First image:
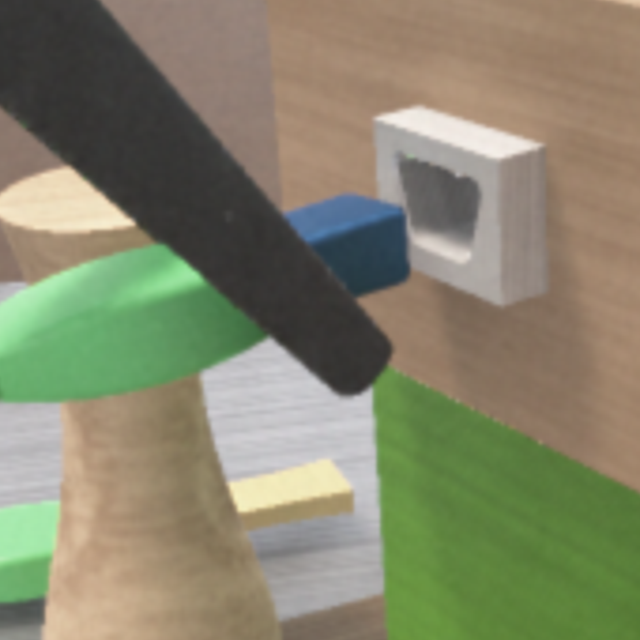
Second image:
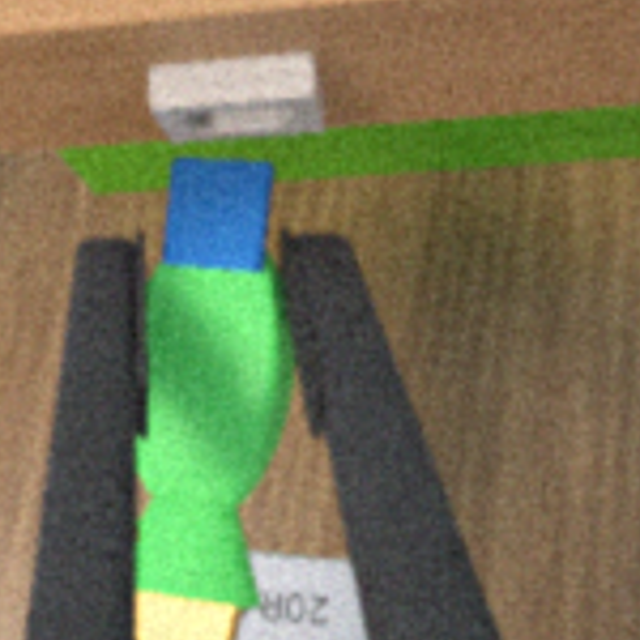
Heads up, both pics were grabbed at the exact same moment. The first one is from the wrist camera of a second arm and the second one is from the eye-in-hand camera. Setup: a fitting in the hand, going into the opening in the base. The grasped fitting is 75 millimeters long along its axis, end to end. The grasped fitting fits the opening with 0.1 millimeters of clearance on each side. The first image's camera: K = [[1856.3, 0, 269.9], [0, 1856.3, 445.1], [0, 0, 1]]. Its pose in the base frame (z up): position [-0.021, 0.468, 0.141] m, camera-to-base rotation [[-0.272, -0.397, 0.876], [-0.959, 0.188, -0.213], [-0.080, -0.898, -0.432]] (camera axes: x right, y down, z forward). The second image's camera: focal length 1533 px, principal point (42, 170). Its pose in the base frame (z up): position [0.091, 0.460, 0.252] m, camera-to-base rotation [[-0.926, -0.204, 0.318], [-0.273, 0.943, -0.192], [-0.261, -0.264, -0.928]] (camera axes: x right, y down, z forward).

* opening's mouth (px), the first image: (436, 210)
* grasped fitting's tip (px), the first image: (384, 237)
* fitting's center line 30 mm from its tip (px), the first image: (62, 341)
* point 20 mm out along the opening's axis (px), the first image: (241, 266)
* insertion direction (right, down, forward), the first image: [0.84, -0.29, 0.45]
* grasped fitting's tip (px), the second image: (231, 165)
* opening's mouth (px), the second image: (239, 120)
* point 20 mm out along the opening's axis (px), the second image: (246, 296)
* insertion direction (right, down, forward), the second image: [0.00, -0.96, 0.27]
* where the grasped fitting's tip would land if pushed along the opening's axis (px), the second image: (229, 125)
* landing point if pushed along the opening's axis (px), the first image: (427, 224)
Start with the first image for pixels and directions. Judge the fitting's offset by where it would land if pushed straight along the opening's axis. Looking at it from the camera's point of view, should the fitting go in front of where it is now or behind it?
front
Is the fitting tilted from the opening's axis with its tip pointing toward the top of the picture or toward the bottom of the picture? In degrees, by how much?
up, 1°
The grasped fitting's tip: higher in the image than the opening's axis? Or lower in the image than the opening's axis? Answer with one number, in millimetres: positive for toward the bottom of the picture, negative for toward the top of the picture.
1
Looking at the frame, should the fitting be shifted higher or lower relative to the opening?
Higher
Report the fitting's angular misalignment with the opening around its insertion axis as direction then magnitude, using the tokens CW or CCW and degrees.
CCW 9
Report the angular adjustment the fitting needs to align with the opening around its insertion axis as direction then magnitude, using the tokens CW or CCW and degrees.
CW 9
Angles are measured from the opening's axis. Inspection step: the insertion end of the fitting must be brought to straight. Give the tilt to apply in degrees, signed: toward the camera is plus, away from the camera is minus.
-10°
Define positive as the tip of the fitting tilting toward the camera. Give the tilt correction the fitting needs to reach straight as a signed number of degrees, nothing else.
-10
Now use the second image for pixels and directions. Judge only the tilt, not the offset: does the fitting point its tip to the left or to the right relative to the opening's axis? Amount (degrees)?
right, 8°
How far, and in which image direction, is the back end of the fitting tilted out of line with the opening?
8° to the left
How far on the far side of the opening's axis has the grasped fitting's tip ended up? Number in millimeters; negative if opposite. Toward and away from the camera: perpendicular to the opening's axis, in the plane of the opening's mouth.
2
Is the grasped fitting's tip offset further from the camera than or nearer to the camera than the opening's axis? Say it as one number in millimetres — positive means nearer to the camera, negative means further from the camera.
-2
